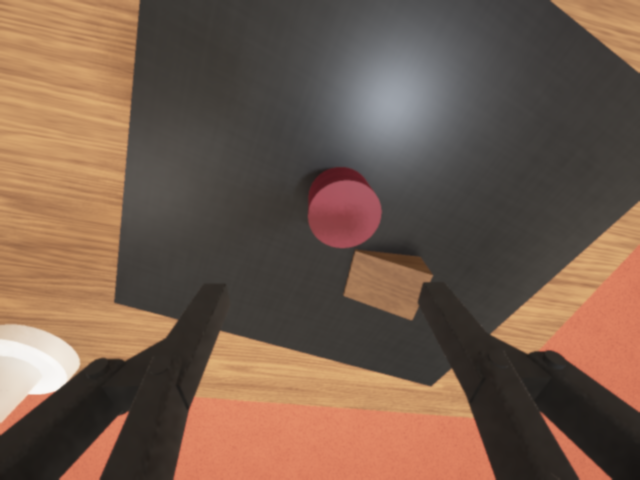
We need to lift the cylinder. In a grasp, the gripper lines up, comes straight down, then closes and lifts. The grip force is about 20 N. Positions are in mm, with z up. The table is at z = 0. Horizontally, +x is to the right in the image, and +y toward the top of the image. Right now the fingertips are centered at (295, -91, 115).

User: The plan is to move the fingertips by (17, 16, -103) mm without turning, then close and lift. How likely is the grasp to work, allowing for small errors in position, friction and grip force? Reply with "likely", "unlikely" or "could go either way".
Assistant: could go either way
